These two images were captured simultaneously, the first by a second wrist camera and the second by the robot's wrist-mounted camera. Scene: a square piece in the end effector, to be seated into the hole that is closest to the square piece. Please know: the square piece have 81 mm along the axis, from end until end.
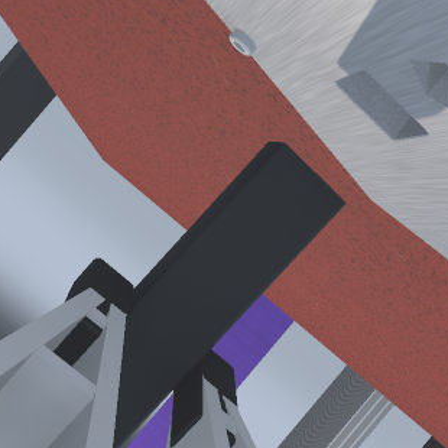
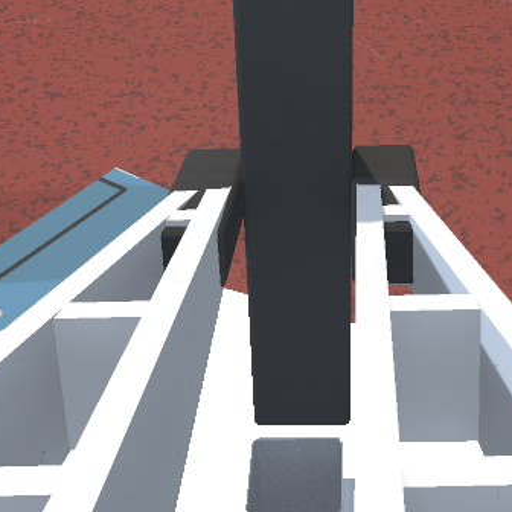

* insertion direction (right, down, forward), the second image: [0.01, 0.84, 0.55]

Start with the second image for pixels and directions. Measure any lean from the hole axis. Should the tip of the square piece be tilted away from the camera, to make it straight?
Yes

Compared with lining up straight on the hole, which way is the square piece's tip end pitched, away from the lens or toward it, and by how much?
Toward the lens, 5°
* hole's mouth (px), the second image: [295, 474]

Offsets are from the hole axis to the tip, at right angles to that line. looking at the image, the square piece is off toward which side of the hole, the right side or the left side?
the right side

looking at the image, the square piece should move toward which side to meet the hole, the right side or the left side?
the left side
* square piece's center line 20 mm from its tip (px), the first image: [231, 252]
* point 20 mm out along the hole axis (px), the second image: [290, 393]

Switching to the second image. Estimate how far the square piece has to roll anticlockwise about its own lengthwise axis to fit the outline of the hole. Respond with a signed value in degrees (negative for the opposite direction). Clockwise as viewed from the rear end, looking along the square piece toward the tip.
0
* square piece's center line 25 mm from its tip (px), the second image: [301, 270]
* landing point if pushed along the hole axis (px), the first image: [364, 102]
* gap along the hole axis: 16.7 mm
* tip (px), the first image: [305, 171]
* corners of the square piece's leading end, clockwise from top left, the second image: [260, 361], [350, 361], [350, 425], [253, 425]
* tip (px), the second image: [303, 391]

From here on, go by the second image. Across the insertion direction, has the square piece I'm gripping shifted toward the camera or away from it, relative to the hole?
It has shifted away from the camera.
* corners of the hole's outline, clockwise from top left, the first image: [333, 82], [364, 70], [429, 134], [392, 140]
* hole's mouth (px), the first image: [379, 107]
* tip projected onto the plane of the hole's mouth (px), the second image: [307, 458]
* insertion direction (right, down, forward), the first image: [0.65, -0.76, 0.01]
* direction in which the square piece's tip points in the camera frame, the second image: [-0.01, 0.88, 0.47]

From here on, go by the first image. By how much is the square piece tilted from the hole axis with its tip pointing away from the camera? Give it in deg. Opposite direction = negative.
-5

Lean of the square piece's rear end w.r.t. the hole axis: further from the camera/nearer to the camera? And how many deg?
further, 5 deg
